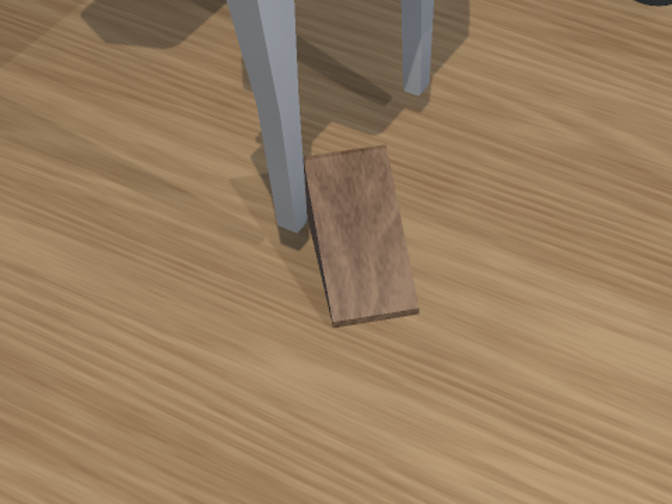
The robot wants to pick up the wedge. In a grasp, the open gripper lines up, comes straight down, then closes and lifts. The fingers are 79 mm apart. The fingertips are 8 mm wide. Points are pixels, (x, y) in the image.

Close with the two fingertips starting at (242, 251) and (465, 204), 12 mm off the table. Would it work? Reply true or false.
true
